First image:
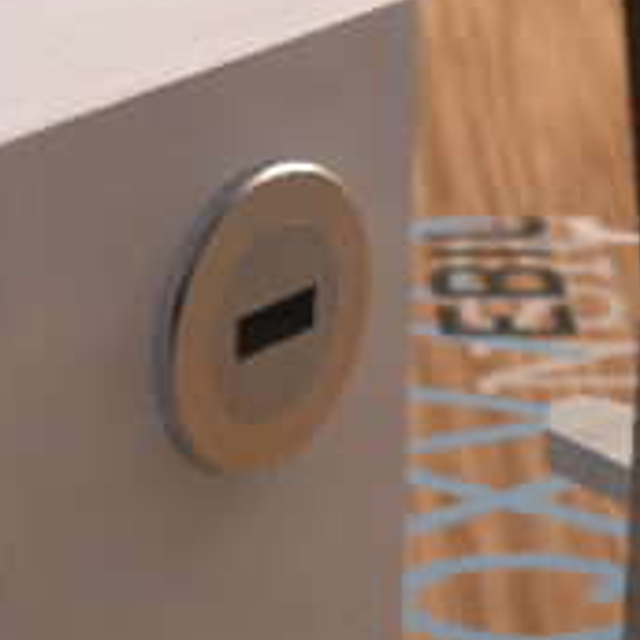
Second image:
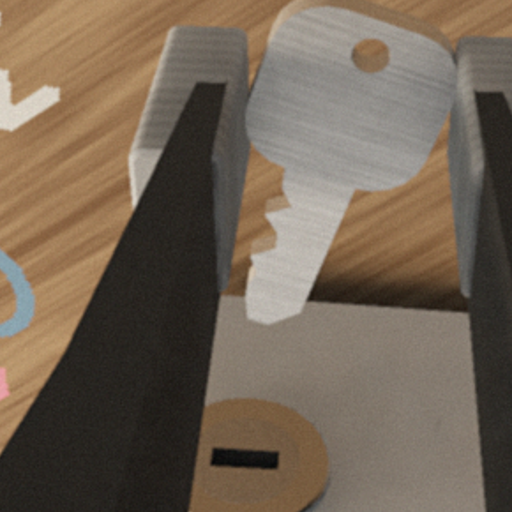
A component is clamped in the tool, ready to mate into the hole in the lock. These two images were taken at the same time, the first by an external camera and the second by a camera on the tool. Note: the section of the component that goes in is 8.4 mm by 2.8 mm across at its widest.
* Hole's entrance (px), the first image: (275, 323)
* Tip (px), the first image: (563, 418)
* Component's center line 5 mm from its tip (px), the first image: (615, 442)
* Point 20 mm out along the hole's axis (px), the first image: (510, 392)
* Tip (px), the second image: (259, 314)
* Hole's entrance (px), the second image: (245, 458)
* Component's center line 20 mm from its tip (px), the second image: (313, 184)
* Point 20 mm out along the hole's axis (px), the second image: (252, 345)
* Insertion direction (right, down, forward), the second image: [-0.13, 0.84, 0.53]
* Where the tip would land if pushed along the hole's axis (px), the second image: (249, 456)
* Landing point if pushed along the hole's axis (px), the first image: (270, 331)
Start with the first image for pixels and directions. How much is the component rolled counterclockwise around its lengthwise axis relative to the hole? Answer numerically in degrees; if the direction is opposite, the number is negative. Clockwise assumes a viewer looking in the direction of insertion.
0.0
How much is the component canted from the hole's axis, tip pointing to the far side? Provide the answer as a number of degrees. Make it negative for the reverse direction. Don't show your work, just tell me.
+12.9
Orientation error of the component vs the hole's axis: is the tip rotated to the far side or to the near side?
Far side
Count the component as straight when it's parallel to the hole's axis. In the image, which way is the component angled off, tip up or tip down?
Tip up
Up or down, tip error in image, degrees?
Up 6.5°
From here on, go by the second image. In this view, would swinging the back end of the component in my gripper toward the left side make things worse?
No
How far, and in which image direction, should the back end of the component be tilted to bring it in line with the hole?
14.4° to the left
